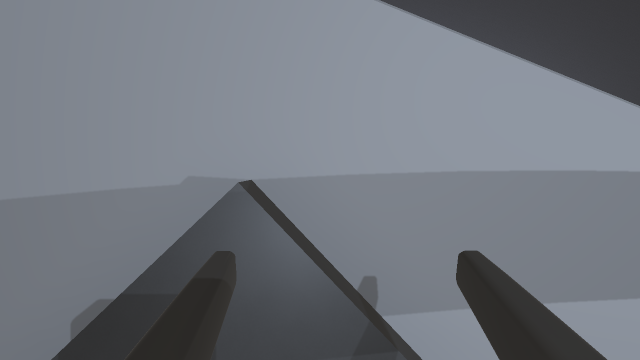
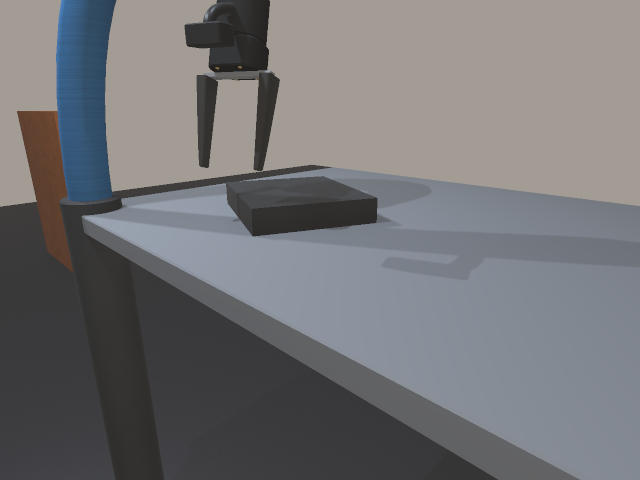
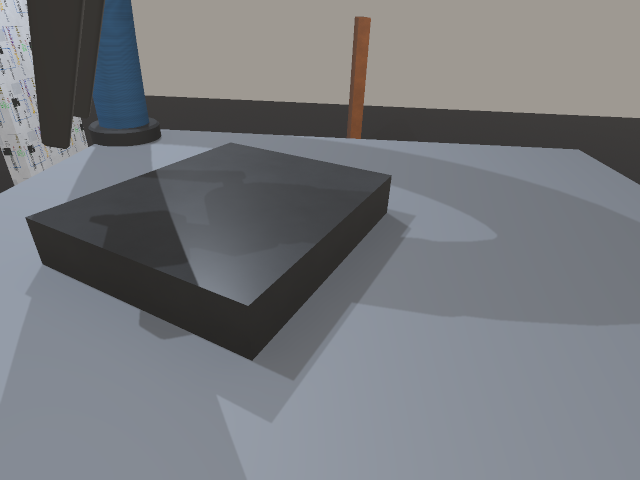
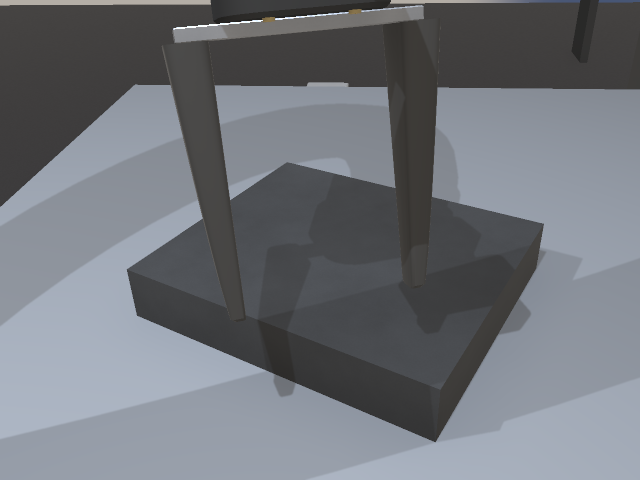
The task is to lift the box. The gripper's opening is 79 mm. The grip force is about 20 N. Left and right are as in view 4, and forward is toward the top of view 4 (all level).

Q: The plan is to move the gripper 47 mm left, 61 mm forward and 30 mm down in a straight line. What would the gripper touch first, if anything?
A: Nothing
